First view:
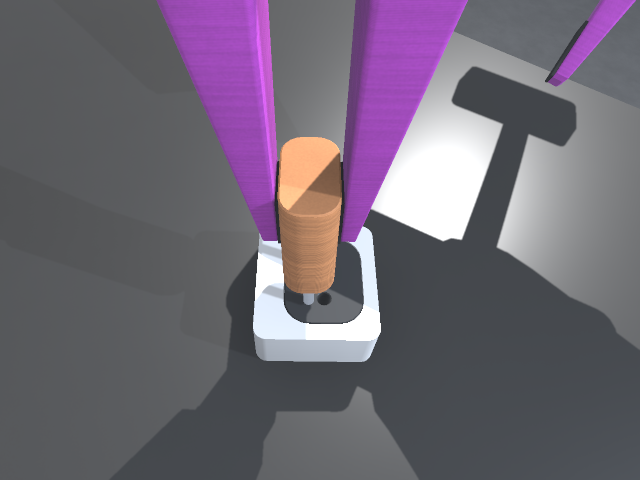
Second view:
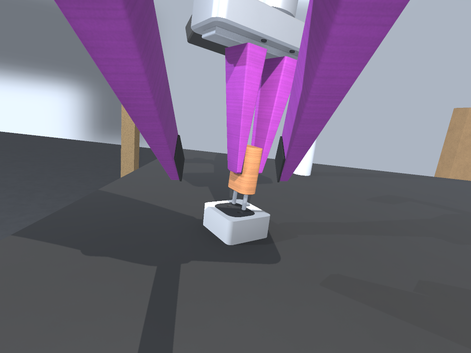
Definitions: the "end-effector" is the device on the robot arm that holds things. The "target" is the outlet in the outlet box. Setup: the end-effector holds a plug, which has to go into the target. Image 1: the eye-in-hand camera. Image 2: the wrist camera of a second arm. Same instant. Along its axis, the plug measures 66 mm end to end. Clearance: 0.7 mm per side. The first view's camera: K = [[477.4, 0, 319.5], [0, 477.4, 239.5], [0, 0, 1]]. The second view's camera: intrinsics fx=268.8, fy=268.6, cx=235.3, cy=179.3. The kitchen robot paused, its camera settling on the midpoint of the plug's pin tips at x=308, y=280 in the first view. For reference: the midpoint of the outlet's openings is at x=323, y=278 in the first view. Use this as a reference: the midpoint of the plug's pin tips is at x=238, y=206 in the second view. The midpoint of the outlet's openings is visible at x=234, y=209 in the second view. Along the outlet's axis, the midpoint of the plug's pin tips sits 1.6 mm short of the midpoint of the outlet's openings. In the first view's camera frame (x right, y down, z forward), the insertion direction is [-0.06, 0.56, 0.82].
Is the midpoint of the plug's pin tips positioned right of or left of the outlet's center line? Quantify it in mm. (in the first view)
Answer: 6.1 mm left

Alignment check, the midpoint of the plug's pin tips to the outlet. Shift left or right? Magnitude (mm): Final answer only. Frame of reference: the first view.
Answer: 6.1 mm right

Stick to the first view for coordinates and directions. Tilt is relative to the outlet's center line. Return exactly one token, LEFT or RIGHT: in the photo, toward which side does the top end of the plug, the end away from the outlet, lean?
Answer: LEFT

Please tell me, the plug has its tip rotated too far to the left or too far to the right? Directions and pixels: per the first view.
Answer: Too far to the right.

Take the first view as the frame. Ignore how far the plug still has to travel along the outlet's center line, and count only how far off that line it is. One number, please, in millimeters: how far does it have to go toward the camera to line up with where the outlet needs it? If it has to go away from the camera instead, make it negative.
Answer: -2.6 mm

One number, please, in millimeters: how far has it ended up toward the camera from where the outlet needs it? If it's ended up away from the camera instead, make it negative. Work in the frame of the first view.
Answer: +2.6 mm
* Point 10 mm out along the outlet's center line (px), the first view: x=325, y=266
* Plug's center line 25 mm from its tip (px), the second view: x=242, y=184
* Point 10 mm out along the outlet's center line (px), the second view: x=235, y=200
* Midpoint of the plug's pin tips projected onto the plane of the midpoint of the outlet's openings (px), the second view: x=238, y=208
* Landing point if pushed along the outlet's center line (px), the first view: x=308, y=282
